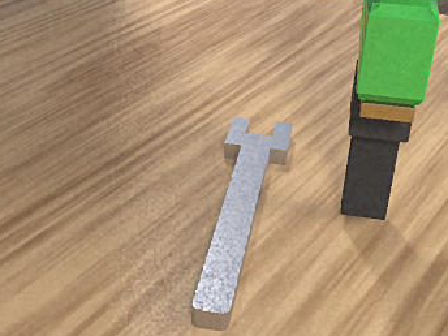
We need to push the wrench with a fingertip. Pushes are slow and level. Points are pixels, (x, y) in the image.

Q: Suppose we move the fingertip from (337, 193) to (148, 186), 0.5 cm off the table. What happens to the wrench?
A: It slides, and turns counterclockwise by about 35° (seen from above).
